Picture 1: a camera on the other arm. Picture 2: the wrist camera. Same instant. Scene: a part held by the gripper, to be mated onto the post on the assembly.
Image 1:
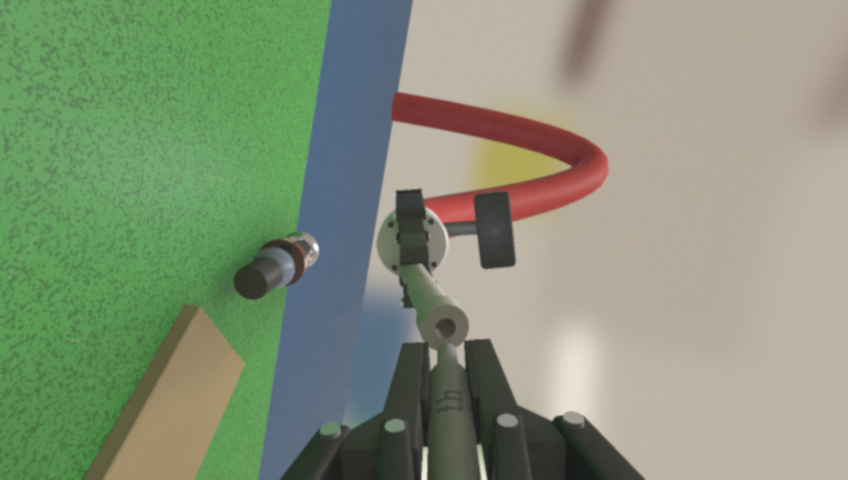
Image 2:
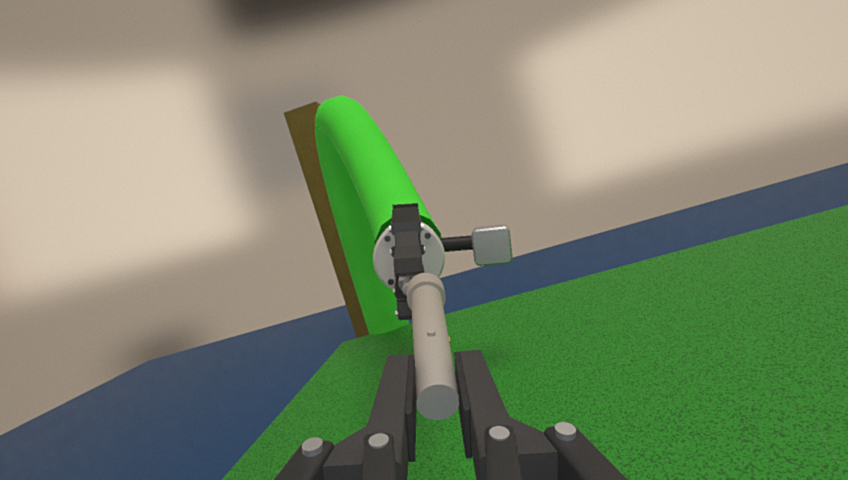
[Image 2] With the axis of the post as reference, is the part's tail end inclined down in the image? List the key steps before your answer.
Leading end at [425, 289]
50 mm back along its center line: [431, 343]
If it were straight, that would be at [430, 318]
The difference has a component of 26.0 px down in the image
At about 2.48 px/mm, that's 26.0 / 2.48 = 10.5 mm
Its tail end leans asin(10.5 / 50) = 12° that way, so its leading end points up in the image
=> Yes
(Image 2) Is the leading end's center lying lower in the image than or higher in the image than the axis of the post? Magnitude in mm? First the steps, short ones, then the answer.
Leading end at [425, 289], post at [409, 289]
Gap along the axis ≈ 2.1 mm
Pushed straight on, it lands at [425, 288]
Its miss has a component of 1.0 px up in the image
Scale that way ≈ 1.91 px/mm
Offset = 1.0 / 1.91 = 0.5 mm
=> Higher, 0.5 mm
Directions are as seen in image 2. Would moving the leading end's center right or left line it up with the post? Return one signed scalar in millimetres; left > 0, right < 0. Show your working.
Leading end at [425, 289], post at [409, 289]
Gap along the axis ≈ 2.1 mm
Pushed straight on, it lands at [425, 288]
Its miss has a component of 15.6 px right
Scale that way ≈ 1.94 px/mm
Offset = 15.6 / 1.94 = 8.0 mm
=> 8.0
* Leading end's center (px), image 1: [445, 328]
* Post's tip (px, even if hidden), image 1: [446, 351]
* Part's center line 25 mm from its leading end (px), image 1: [432, 305]
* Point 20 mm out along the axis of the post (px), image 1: [445, 328]
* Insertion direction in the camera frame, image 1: [-0.01, 0.21, -0.98]
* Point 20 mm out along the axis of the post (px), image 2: [409, 299]
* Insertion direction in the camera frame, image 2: [-0.05, -0.11, 0.99]
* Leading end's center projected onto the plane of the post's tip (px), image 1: [445, 330]
